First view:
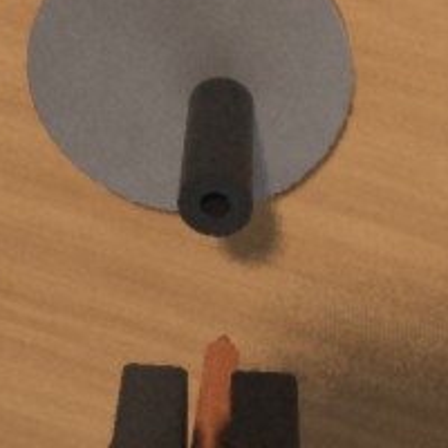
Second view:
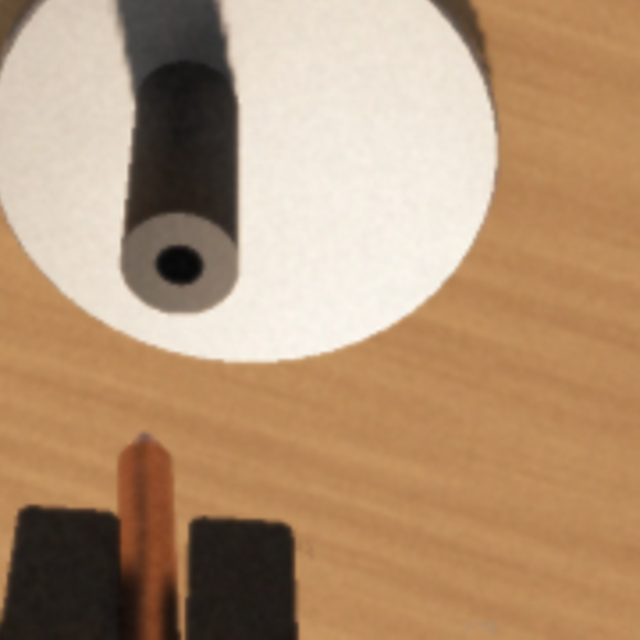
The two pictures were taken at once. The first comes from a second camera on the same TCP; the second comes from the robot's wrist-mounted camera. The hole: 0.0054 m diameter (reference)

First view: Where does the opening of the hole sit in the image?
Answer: [215, 205]

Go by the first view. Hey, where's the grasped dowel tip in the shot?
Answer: [224, 338]

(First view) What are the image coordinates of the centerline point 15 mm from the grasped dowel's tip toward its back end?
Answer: [213, 425]

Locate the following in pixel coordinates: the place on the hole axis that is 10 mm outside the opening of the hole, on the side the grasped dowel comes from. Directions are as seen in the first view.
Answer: [212, 246]

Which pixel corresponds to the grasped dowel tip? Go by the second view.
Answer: [144, 437]

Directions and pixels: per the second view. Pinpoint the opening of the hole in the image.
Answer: [179, 265]

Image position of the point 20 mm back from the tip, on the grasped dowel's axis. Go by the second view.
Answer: [148, 628]

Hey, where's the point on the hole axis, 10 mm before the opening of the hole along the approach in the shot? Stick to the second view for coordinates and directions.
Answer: [176, 330]

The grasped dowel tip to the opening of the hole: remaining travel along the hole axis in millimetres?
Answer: 26.6 mm

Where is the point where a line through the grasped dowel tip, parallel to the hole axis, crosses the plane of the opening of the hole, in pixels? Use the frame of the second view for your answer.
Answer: [157, 247]

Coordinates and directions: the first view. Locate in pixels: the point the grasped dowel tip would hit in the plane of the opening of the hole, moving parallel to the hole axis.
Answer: [229, 216]

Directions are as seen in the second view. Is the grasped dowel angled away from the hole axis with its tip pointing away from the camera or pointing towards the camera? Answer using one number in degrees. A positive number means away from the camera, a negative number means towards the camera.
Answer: 0

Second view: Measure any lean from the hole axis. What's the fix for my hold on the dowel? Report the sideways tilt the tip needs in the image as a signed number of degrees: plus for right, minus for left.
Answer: 4°

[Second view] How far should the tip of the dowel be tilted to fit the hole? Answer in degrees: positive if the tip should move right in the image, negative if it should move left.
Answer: +4°

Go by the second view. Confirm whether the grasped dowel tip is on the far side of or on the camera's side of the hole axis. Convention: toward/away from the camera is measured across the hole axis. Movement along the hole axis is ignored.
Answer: Camera's side

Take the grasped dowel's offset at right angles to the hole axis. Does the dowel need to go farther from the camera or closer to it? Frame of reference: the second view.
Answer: Farther from the camera, by 2.0 mm.
